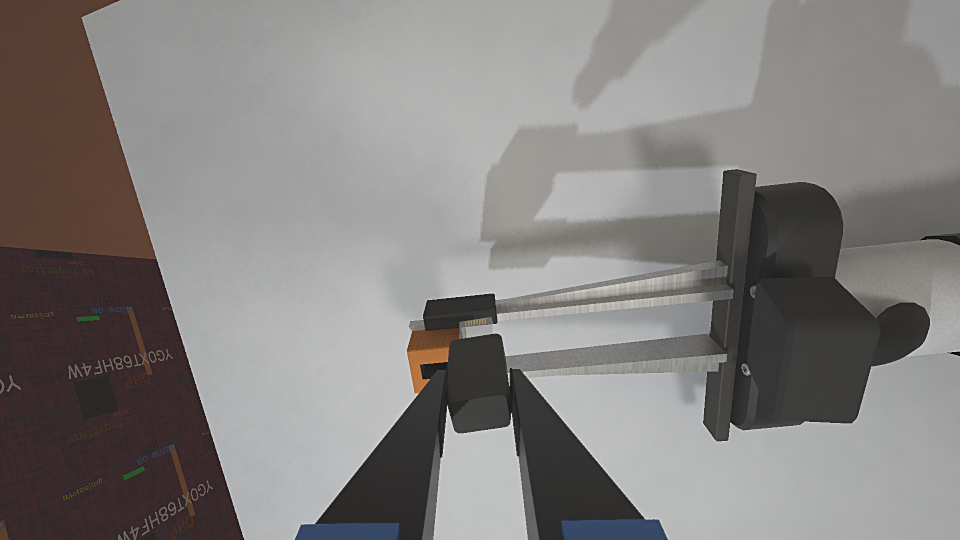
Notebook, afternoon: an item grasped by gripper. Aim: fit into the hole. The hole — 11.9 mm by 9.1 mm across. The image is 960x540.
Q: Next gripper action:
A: Tilt the item's tail end 5.5° nearer to the camera, pivoting on its leading end. Twist it 3.8° clockwise, as seen from its tail end. Move the item 1.39 cm to the left and 2.21 cm further from the camera. Then push it straight in.
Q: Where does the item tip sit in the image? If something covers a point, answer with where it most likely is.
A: (477, 326)
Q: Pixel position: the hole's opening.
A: (436, 370)
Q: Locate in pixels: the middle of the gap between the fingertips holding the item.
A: (478, 380)
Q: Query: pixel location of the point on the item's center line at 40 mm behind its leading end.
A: (479, 405)
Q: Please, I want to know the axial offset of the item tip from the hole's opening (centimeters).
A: 0.32 cm
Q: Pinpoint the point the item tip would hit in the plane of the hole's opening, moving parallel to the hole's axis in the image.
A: (477, 322)
